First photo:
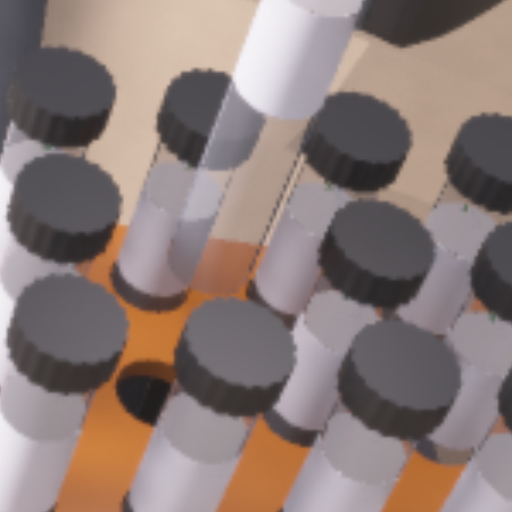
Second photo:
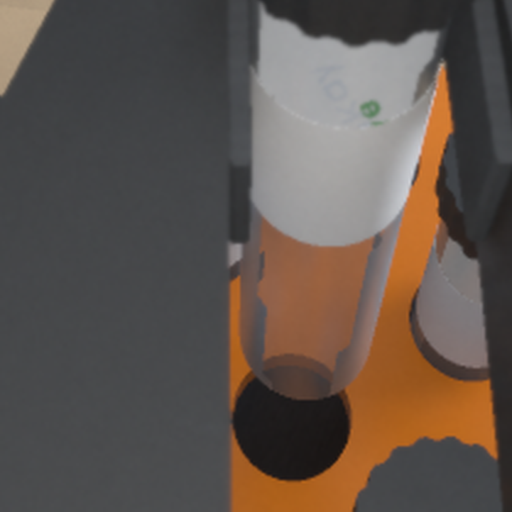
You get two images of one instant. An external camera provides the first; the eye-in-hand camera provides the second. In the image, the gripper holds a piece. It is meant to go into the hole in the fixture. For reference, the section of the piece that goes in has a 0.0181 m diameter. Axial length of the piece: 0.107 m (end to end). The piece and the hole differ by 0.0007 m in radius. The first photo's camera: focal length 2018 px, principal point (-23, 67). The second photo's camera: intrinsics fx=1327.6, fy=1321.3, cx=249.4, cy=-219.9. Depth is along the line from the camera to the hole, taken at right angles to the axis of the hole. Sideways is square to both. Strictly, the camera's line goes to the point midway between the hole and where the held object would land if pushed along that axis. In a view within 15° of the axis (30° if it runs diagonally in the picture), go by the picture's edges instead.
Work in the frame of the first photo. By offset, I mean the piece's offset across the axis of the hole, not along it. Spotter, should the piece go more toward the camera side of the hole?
Yes
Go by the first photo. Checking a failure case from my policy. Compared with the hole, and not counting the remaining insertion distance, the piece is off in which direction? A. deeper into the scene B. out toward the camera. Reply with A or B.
A
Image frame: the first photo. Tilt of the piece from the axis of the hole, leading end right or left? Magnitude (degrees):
0 deg
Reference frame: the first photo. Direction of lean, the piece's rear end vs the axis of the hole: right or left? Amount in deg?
0 deg
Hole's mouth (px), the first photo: (156, 393)
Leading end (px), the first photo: (207, 265)
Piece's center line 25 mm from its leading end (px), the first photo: (239, 185)
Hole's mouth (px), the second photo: (291, 415)
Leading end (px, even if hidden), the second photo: (304, 332)
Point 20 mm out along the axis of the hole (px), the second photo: (296, 376)
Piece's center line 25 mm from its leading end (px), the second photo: (314, 263)
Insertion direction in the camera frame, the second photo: [-0.01, 0.66, 0.75]
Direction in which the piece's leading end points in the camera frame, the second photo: [-0.01, 0.66, 0.75]
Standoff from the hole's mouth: 42 mm
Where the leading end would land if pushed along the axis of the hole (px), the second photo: (292, 423)
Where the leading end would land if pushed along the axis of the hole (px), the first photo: (158, 389)
